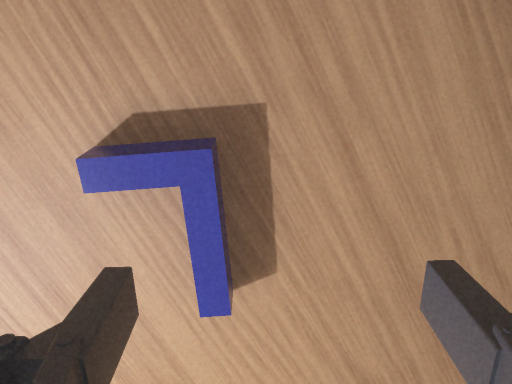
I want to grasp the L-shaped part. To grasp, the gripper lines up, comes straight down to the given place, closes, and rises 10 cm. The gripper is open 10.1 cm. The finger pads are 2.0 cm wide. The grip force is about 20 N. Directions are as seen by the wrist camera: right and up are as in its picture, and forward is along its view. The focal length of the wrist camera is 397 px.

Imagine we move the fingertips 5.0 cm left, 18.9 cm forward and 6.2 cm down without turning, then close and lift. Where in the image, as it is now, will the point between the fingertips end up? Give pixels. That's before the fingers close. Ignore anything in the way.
(205, 307)

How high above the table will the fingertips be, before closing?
2.0 cm

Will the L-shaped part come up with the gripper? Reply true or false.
true
